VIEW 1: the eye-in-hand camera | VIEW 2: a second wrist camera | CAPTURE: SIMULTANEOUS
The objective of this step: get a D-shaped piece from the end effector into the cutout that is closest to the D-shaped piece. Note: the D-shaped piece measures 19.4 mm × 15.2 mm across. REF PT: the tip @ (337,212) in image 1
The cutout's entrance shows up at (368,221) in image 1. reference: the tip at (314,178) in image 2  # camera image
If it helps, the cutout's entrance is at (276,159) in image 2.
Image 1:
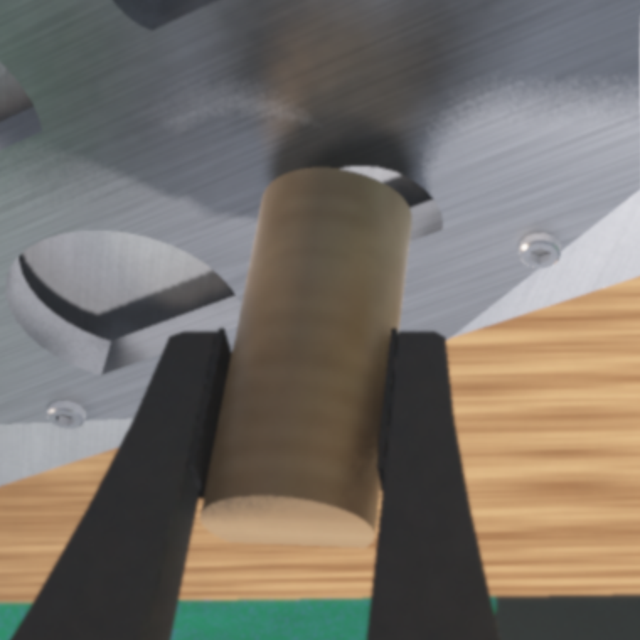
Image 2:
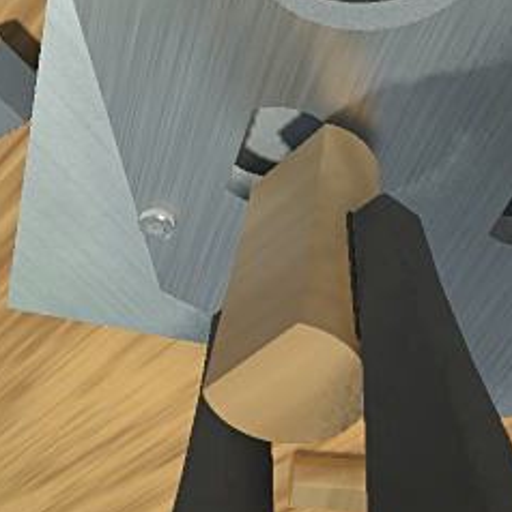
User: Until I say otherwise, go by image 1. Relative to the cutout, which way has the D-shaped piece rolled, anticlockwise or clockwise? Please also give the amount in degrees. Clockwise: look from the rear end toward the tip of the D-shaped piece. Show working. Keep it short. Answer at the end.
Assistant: Across its tip, its midline runs from (263,210) to (411,215)
Matched to the cutout, that would run from (277,229) to (400,195)
So it's rolled about 26° clockwise
So: clockwise, 26°
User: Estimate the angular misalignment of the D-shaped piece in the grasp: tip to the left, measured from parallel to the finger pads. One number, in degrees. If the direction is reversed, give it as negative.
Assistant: -3
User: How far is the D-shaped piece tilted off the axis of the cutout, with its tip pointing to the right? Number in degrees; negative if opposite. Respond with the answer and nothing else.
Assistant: 1
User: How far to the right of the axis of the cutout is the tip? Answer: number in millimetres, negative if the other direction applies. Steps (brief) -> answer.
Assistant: Tip at (337,212), cutout at (368,221)
Gap along the axis ≈ 3.3 mm
Pushed straight in, it lands at (340,195)
Its miss has a component of 31.9 px to the left
Scale that way ≈ 7.63 px/mm
Offset = 31.9 / 7.63 = 4.2 mm
So: -4.2
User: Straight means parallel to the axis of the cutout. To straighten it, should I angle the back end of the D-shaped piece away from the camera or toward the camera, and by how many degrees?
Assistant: Toward the camera, 11 degrees
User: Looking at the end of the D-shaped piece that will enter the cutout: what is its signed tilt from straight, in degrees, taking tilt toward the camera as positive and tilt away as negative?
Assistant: 11°
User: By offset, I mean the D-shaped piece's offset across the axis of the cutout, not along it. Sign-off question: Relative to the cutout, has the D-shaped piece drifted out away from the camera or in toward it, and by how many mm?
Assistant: In toward the camera, 4.1 mm
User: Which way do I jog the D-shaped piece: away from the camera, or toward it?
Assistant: away
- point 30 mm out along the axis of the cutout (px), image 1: (346,401)
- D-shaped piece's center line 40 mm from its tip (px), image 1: (292,503)
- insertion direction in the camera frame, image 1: [0.00, -0.76, 0.65]
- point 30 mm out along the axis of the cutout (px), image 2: (273,313)
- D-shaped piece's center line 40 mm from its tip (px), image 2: (287,367)
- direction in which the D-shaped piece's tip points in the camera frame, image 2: [0.12, -0.58, 0.80]
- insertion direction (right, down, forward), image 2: [0.02, -0.71, 0.70]
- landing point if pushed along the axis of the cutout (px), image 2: (314,164)
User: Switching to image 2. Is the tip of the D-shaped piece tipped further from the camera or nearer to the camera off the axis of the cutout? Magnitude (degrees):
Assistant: further, 9°
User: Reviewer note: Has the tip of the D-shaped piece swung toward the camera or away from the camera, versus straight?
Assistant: The tip has swung 9° away from the camera.
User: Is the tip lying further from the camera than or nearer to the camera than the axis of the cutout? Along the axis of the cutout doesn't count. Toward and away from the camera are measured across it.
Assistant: further
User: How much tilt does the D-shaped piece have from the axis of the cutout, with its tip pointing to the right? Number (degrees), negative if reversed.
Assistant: 6
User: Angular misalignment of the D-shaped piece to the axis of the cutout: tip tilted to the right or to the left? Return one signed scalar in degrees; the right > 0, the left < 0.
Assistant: 6
